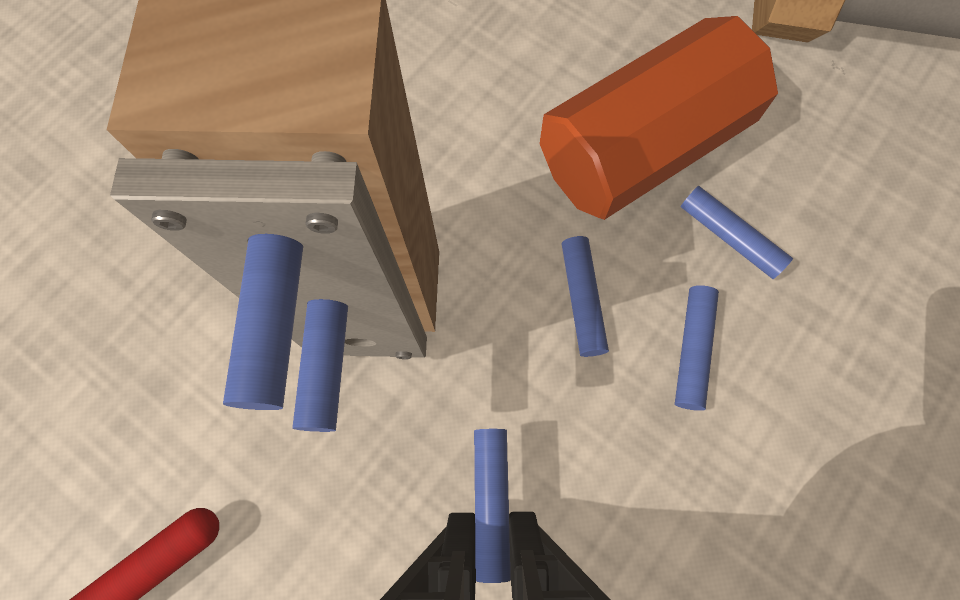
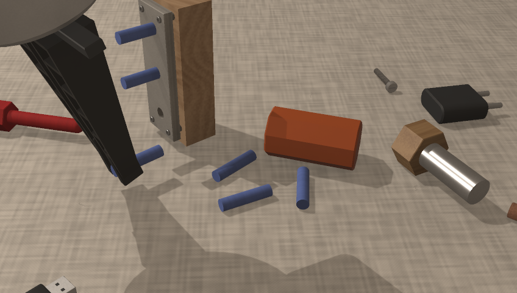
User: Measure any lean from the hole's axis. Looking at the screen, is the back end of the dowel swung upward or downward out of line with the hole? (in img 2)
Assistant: downward
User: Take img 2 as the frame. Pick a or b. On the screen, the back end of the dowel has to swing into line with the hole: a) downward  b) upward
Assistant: b
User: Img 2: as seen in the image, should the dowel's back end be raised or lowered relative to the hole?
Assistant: it should be raised.
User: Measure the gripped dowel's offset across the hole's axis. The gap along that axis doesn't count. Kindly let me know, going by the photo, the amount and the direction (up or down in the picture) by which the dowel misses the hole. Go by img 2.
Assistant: Down, 23.8 mm
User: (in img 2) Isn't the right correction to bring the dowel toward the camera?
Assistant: No
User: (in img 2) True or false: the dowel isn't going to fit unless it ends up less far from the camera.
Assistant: False
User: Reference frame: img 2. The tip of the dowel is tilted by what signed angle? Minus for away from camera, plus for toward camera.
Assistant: -2°
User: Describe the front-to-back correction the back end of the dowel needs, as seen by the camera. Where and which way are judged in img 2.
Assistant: Leaning away from the camera
